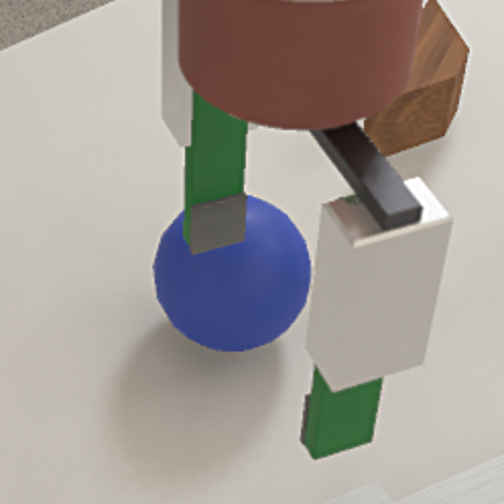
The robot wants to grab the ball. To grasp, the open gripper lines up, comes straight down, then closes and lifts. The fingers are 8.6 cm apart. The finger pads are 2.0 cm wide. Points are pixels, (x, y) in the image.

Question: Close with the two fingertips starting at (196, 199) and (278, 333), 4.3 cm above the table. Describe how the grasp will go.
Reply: It's held firmly, and lifts cleanly.
